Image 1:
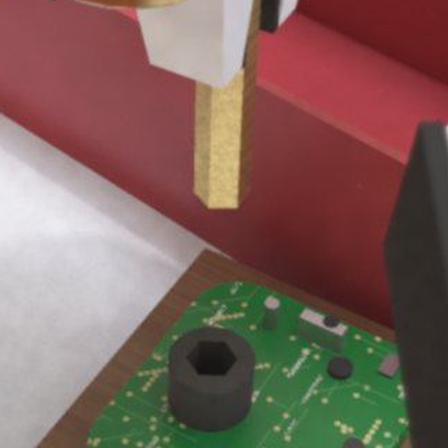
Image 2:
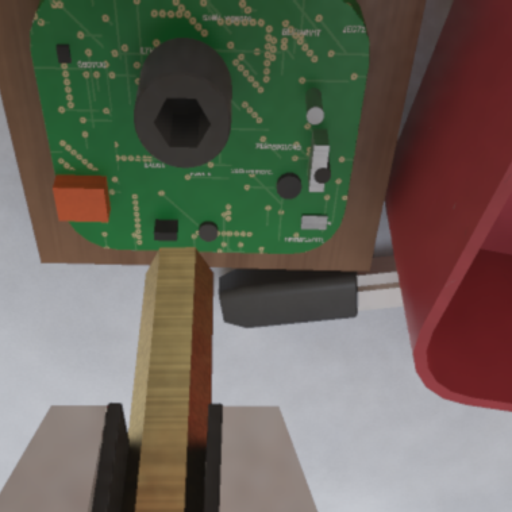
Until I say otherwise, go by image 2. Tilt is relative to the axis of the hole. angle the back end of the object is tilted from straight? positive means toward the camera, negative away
+2°

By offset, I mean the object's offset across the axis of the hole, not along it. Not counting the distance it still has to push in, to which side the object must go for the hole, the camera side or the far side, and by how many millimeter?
To the far side, 1.3 mm.

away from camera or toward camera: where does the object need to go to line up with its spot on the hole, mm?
away from camera, 1.3 mm

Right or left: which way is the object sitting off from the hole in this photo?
right
